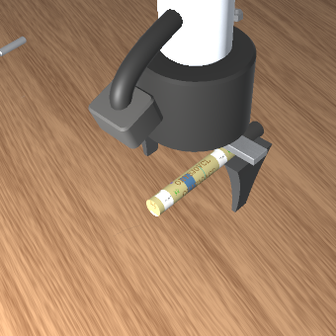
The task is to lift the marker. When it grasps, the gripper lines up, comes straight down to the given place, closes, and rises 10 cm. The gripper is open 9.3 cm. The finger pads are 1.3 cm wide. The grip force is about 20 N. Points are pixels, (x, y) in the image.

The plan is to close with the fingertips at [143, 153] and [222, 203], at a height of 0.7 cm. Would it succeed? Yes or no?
Yes
